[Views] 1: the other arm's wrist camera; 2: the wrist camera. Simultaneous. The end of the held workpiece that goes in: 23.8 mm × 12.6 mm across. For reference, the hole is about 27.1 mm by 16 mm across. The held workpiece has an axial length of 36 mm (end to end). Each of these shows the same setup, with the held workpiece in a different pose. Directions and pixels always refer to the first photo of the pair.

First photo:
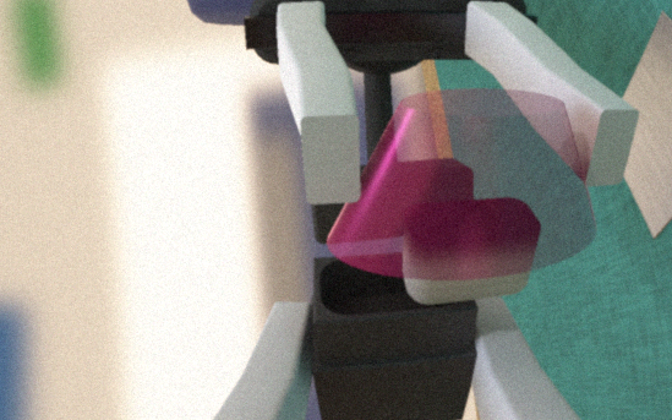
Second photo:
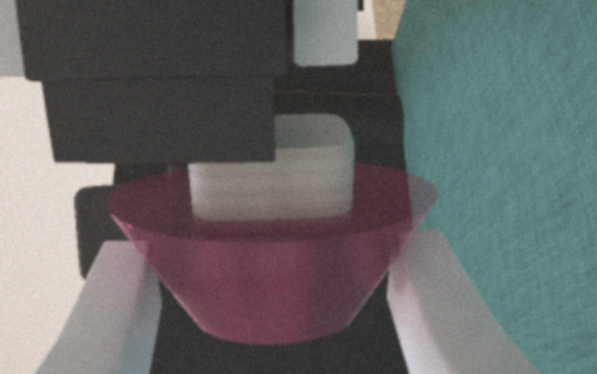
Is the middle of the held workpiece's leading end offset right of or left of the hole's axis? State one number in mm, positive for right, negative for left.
+14.2
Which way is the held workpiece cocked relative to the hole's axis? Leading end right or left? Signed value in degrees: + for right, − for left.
0
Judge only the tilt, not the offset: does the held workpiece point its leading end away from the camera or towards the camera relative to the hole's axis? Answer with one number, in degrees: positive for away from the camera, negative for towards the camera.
0
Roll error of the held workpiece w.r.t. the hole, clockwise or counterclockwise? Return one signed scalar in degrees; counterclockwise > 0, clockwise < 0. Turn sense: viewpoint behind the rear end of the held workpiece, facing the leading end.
-1
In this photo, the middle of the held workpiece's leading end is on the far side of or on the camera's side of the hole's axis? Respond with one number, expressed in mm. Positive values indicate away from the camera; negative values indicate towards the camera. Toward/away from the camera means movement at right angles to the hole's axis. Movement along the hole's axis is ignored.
+2.4
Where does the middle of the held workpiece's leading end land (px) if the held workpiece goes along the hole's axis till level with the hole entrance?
[464, 279]
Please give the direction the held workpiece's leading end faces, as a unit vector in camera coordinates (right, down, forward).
[-0.01, 0.89, 0.46]
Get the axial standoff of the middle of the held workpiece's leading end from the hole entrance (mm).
0.2 mm

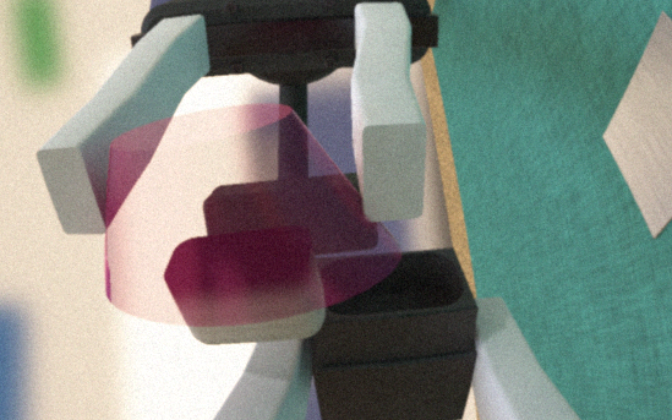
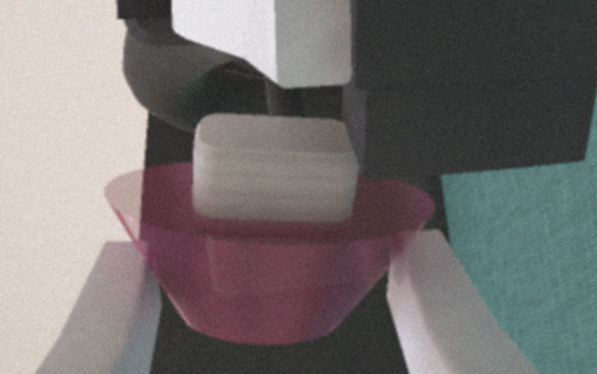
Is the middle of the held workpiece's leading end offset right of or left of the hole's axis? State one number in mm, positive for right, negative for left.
-24.6
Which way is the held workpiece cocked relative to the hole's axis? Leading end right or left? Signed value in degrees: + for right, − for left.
+6
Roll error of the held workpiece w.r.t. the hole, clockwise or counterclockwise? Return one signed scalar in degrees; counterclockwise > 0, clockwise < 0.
-1
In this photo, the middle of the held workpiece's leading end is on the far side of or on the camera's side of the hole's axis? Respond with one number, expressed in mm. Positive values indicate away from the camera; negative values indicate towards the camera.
-7.6
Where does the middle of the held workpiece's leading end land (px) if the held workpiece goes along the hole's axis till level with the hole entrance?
[260, 322]
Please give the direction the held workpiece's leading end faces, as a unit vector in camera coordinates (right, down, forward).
[0.10, 0.88, 0.47]
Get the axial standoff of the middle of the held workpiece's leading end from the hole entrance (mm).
1.3 mm

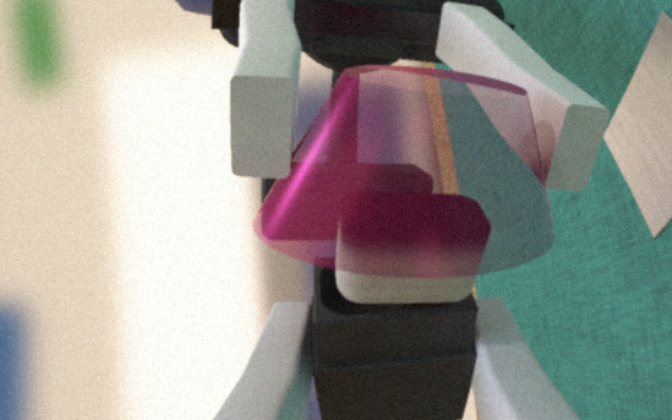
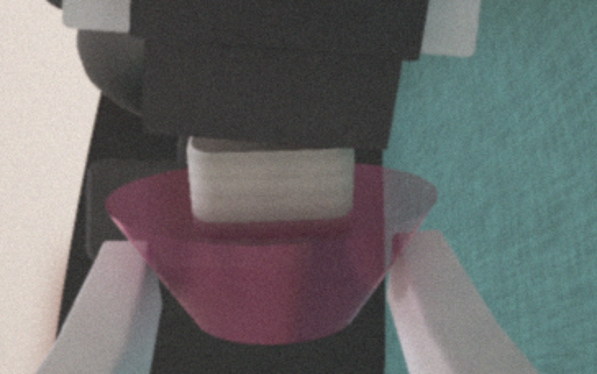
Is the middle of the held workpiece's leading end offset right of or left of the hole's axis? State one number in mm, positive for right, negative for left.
+2.3
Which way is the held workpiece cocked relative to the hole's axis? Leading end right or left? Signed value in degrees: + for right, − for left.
-7
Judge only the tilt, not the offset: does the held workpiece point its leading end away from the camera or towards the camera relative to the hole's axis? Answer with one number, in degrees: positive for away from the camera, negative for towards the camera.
-1
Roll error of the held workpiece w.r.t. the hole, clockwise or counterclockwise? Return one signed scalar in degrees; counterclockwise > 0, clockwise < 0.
0
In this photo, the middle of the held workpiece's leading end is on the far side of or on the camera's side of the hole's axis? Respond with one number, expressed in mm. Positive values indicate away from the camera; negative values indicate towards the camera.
-4.7
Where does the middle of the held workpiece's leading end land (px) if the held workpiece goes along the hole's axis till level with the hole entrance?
[402, 299]
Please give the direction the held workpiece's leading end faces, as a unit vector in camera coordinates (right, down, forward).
[-0.12, 0.89, 0.45]
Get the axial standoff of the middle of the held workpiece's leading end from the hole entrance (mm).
5.0 mm

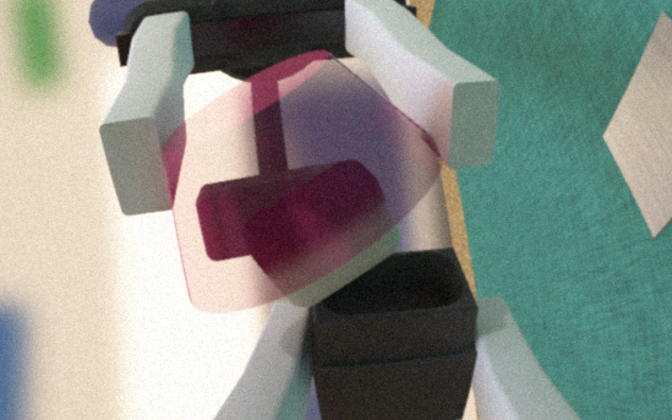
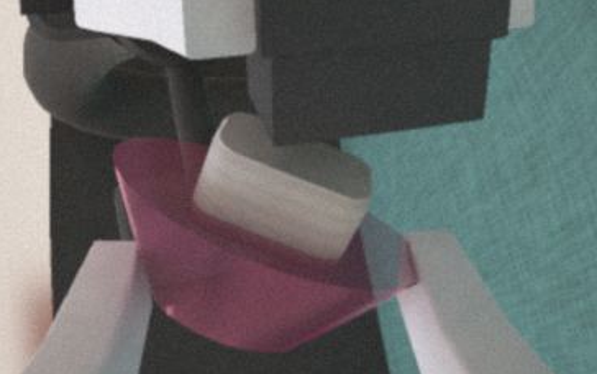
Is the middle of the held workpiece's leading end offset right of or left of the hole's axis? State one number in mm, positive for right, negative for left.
-9.6
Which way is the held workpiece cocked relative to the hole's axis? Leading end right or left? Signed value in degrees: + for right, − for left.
+19
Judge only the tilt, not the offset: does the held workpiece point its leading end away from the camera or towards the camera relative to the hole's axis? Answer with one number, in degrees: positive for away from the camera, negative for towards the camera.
+11
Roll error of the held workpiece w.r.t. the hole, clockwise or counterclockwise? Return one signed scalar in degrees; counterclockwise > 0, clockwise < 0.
+21
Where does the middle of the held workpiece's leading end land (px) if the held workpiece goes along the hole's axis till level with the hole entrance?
[340, 282]
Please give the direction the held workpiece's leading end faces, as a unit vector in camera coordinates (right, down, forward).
[0.30, 0.74, 0.60]
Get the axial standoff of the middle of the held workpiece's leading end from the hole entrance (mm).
5.8 mm
